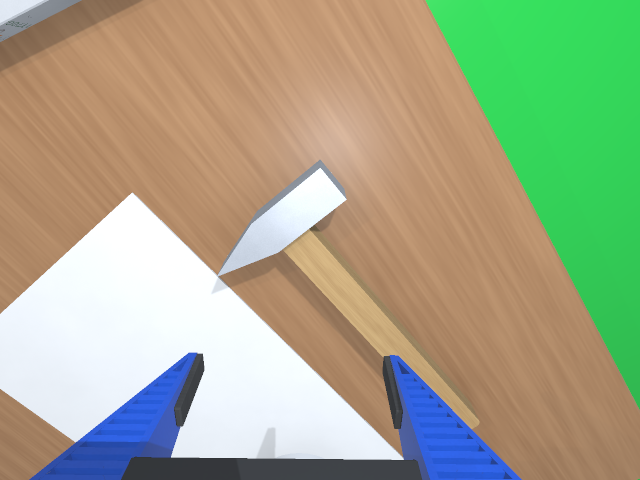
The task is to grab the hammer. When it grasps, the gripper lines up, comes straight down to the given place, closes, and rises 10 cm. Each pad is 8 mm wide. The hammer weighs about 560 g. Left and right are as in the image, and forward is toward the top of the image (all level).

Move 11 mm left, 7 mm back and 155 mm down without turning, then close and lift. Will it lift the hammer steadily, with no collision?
No.

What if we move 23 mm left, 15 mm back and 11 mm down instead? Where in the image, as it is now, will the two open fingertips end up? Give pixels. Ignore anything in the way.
[160, 373] and [323, 375]

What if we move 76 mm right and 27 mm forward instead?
[410, 299] and [599, 302]

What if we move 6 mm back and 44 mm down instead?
[228, 312] and [368, 314]

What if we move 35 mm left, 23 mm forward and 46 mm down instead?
[149, 255] and [296, 258]
